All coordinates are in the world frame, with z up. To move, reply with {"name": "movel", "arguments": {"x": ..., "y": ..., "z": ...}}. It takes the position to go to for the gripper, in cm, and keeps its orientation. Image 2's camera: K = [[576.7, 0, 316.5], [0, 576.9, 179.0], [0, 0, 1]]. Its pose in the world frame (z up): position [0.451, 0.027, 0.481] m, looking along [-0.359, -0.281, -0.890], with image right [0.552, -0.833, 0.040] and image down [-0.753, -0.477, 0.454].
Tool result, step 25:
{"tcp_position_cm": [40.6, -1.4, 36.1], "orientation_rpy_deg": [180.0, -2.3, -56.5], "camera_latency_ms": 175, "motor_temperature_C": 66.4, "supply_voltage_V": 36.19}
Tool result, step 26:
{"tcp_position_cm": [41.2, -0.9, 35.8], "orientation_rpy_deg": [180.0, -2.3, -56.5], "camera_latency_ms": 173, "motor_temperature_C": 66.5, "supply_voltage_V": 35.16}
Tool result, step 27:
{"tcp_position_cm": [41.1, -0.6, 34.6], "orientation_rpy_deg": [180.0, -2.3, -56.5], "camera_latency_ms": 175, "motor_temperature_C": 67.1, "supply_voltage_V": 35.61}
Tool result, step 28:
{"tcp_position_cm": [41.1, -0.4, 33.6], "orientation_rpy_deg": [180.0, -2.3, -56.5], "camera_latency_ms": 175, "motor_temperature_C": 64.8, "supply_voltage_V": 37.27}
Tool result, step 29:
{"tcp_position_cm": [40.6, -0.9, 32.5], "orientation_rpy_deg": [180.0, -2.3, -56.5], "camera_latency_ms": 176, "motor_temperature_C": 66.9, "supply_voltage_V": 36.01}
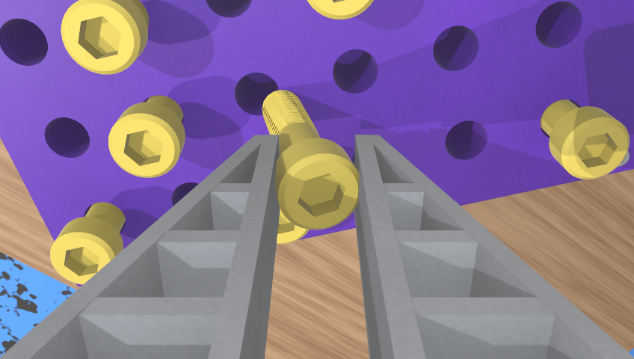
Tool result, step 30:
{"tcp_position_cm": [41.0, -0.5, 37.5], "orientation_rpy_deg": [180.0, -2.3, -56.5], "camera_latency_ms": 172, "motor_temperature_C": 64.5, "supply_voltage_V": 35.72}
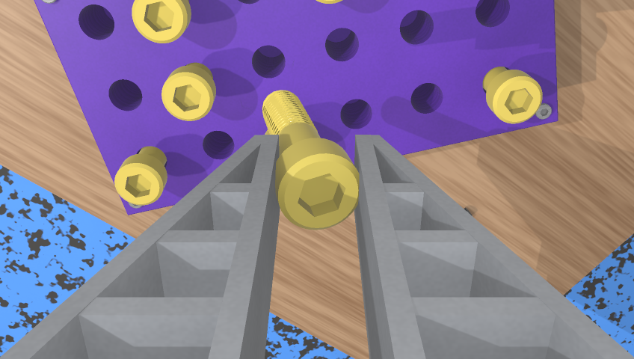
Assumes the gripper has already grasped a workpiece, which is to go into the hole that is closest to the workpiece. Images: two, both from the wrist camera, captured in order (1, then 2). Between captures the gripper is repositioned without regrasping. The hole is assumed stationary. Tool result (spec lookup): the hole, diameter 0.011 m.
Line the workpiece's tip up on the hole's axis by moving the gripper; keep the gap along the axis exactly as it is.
{"name": "movel", "arguments": {"x": 40.5, "y": -0.2, "z": 37.5}}
